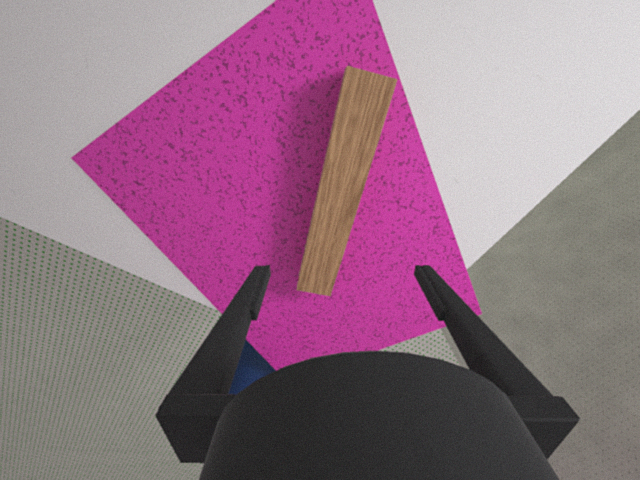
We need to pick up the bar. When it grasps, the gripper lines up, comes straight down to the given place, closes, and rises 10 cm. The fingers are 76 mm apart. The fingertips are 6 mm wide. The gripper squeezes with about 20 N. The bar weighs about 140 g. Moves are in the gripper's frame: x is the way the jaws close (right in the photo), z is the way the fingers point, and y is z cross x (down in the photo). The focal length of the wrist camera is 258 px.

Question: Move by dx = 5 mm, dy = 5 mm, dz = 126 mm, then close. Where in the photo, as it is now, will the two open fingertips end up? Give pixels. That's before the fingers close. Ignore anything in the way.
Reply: (299, 199) and (378, 199)

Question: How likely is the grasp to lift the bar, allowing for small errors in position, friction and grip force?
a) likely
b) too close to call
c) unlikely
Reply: a

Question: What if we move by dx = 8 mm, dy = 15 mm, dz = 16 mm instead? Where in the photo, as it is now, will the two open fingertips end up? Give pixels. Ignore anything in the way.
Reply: (291, 275) and (415, 275)

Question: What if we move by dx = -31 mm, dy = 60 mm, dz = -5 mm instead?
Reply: (228, 354) and (350, 354)

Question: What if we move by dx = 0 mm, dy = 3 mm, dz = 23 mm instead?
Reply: (277, 251) and (401, 251)

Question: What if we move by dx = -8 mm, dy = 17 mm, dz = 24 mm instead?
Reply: (266, 269) and (384, 269)

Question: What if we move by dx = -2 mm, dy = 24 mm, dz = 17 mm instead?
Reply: (276, 286) and (396, 286)

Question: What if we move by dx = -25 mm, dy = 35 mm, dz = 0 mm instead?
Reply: (233, 318) and (361, 318)

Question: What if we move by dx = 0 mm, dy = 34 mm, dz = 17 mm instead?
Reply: (280, 297) and (397, 297)

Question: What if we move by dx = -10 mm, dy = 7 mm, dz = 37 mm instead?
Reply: (266, 247) and (380, 247)
